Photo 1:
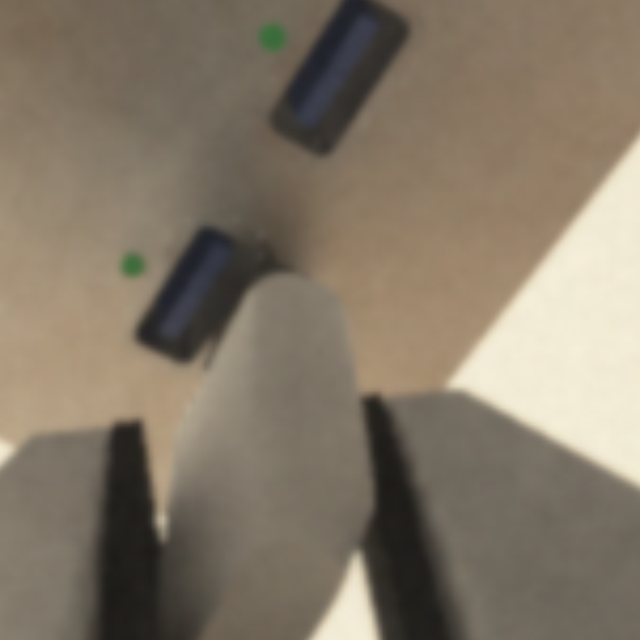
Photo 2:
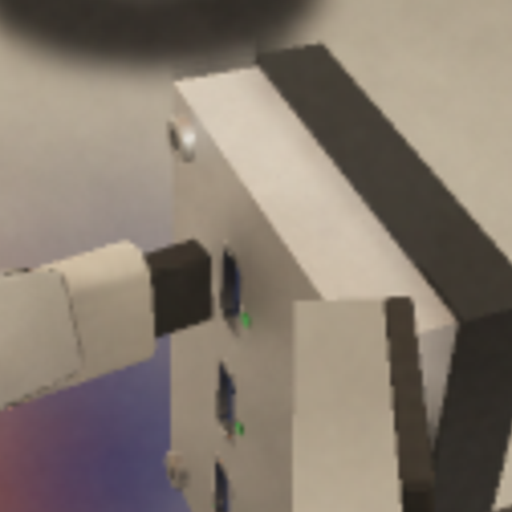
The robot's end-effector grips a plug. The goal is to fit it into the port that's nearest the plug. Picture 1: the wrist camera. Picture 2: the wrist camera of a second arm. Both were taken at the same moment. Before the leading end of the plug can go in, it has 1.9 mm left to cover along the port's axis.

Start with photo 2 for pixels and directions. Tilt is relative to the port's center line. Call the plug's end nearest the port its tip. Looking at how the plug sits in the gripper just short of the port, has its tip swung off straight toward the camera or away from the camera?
Its tip has swung 4° away from the camera.
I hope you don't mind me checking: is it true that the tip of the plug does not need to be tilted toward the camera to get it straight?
No
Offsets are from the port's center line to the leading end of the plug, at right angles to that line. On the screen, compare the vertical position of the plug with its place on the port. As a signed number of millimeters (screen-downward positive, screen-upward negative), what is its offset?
-2.8 mm
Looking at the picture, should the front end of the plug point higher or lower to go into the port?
lower
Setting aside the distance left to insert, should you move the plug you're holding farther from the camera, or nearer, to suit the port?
Nearer
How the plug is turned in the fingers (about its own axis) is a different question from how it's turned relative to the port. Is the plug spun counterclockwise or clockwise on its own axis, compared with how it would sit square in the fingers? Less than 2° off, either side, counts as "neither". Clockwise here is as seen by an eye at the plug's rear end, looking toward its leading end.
Clockwise
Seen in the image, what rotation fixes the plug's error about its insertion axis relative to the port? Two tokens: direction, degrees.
clockwise 5
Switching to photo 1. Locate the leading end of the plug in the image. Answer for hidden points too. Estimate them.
(259, 327)
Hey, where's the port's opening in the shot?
(195, 296)
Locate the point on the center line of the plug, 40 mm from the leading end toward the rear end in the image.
(259, 633)
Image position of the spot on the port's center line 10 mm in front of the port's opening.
(201, 358)
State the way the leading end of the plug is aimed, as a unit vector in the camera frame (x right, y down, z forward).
[0.04, -0.46, 0.89]
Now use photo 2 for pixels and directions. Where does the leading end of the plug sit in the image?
(204, 278)
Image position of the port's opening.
(231, 293)
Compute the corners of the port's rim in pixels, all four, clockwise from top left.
(224, 246), (241, 272), (237, 339), (221, 313)
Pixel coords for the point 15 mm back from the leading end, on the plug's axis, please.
(103, 312)
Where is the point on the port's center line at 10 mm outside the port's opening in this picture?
(161, 310)
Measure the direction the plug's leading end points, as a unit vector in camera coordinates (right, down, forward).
[0.87, -0.32, 0.39]
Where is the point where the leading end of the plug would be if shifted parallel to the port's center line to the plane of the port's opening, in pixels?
(216, 276)
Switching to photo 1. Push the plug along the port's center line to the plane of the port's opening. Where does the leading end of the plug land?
(257, 316)
